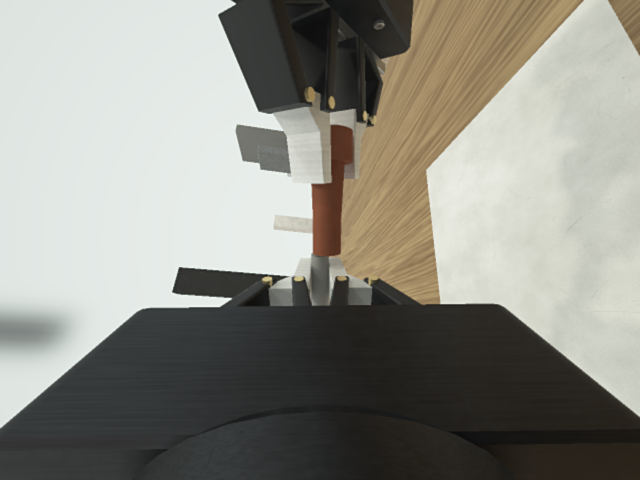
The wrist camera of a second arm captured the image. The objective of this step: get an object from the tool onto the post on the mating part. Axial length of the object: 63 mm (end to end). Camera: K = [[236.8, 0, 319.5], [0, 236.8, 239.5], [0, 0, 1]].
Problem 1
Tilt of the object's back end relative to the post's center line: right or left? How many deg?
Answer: Right, 1°

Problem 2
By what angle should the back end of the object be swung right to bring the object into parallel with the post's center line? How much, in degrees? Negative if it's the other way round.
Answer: -1

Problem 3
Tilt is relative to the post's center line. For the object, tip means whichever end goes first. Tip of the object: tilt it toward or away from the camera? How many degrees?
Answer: Away, 4°

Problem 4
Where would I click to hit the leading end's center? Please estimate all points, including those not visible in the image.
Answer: [326, 253]

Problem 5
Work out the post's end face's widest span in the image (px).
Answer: 18 px

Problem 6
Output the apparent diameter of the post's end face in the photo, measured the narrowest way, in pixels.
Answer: 5 px

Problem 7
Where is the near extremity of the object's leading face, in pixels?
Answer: [326, 256]

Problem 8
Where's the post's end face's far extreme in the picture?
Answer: [320, 251]

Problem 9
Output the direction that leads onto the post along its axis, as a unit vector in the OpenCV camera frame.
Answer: [0.01, 0.97, 0.23]

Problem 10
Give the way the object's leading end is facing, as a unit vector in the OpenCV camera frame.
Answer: [-0.01, 0.99, 0.16]

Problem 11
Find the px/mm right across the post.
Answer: 1.8

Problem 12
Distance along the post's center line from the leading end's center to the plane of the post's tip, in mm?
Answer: 1.5 mm

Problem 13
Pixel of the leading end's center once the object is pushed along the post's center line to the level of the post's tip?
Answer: [326, 255]
